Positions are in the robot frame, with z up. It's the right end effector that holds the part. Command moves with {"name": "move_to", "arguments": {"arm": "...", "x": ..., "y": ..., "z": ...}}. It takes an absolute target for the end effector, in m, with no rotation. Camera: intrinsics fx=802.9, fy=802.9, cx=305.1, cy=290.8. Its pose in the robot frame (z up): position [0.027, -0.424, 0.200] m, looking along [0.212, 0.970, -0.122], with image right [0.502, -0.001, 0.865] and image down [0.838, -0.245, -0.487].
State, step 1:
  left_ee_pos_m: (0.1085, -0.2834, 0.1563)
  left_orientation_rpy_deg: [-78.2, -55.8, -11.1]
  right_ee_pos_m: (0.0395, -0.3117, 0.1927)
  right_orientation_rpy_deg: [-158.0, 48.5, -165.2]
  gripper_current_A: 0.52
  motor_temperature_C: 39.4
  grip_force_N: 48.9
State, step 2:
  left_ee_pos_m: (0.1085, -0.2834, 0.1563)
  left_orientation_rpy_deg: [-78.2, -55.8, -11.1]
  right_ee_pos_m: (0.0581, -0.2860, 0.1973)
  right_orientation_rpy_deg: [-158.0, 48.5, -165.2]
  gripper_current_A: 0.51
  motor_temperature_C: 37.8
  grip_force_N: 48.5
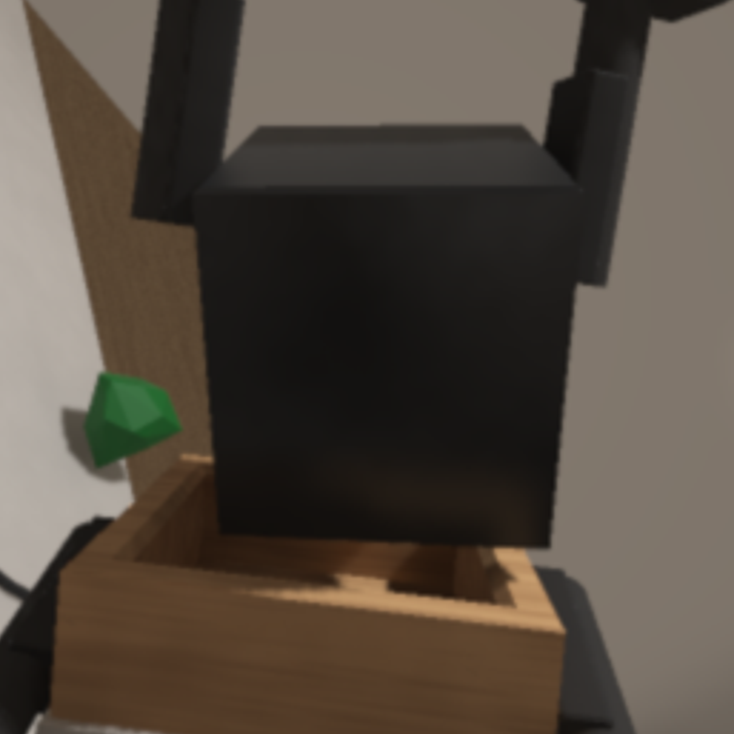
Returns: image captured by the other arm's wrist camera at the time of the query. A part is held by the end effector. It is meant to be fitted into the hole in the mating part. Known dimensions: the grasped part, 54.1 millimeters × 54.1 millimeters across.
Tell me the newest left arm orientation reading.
[-78.2, -55.8, -11.1]

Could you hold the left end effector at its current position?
{"name": "move_to", "arguments": {"arm": "left", "x": 0.1085, "y": -0.2834, "z": 0.1563}}
